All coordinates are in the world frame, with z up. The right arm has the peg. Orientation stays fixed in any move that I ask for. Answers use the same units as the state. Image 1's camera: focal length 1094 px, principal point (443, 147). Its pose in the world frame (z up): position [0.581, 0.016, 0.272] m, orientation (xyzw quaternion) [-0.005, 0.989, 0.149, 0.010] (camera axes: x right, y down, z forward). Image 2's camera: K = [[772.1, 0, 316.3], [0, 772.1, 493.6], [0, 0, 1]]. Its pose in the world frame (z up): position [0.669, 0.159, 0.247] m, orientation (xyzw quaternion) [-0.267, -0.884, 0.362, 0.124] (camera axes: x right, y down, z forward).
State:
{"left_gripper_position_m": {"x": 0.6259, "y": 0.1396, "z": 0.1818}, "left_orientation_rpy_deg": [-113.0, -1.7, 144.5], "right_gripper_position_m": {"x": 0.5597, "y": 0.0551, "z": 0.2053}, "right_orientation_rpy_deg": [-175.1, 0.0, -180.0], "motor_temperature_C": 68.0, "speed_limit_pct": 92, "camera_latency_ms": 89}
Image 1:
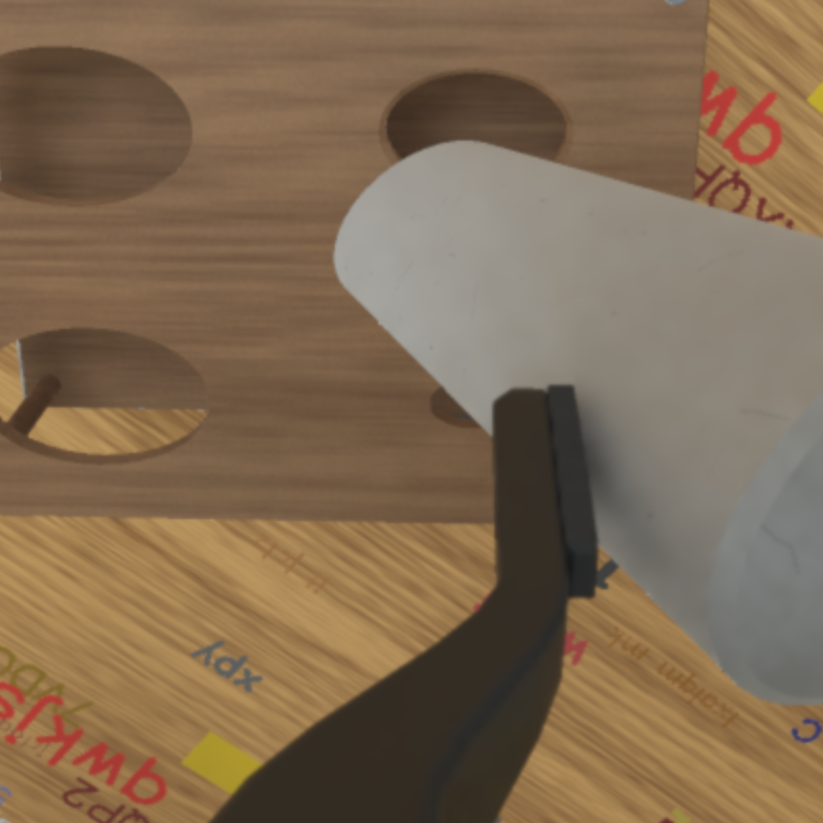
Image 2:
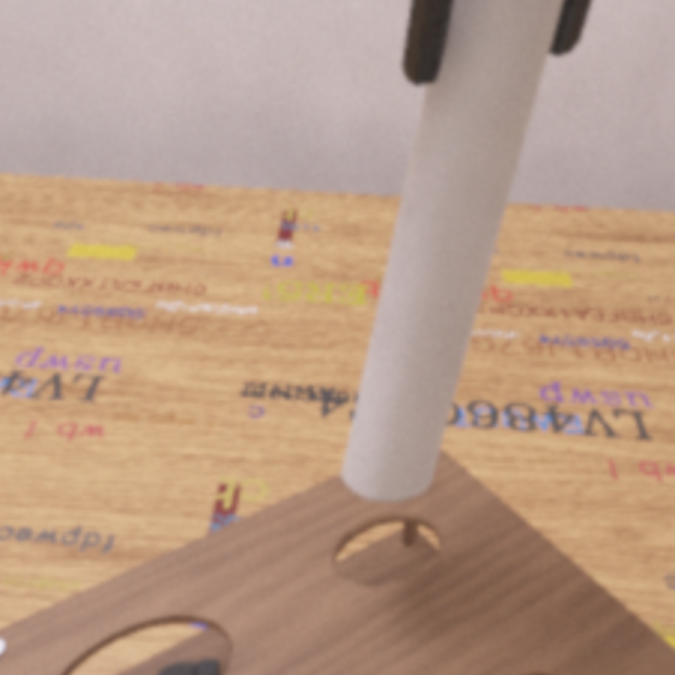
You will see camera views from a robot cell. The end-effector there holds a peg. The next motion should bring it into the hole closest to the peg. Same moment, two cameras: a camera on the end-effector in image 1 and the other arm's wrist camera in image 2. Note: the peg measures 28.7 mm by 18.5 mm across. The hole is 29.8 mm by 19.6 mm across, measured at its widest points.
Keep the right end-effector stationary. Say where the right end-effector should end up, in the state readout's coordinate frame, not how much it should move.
{"x": 0.5597, "y": 0.0551, "z": 0.2053}

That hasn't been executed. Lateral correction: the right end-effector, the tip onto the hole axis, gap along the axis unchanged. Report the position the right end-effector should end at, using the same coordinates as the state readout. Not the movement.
{"x": 0.5527, "y": 0.0516, "z": 0.2053}
